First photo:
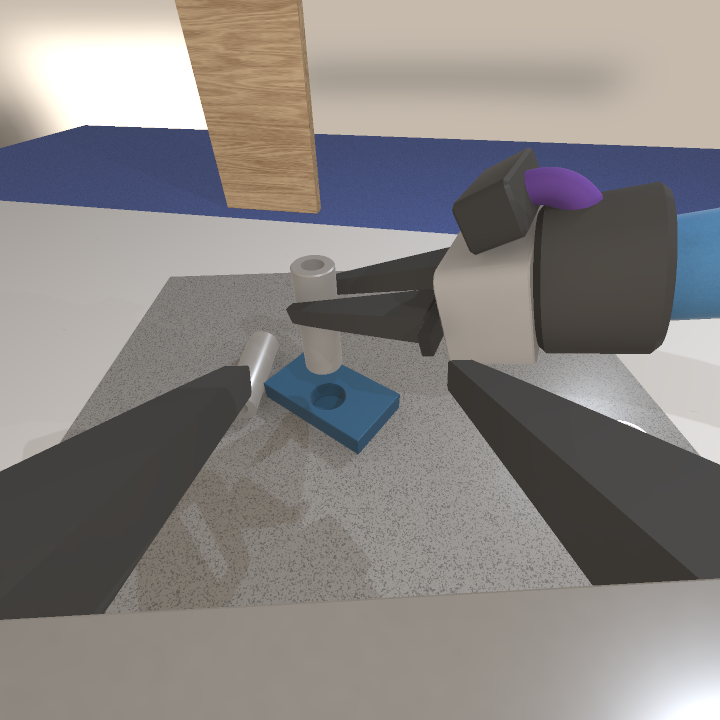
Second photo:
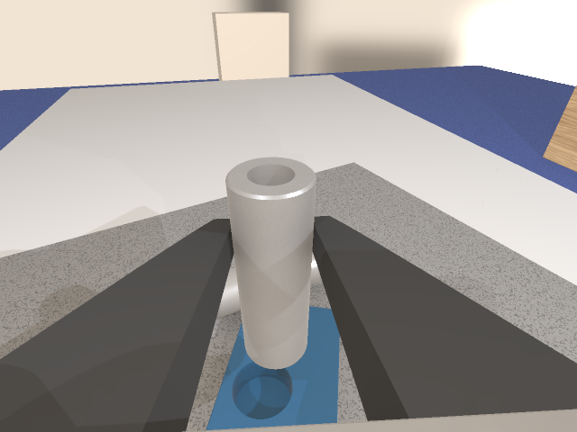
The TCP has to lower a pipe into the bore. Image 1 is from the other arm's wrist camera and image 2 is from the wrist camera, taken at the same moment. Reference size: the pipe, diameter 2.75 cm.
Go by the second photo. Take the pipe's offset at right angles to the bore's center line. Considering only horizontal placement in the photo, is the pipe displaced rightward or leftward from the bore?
It's displaced rightward.
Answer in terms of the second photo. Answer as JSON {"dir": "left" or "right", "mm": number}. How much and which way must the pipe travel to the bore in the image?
{"dir": "left", "mm": 7.3}
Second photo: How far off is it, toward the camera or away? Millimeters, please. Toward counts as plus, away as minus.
-4.5 mm
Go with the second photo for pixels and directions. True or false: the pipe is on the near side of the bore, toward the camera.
False
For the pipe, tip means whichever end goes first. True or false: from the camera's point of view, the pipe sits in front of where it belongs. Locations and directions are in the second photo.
False
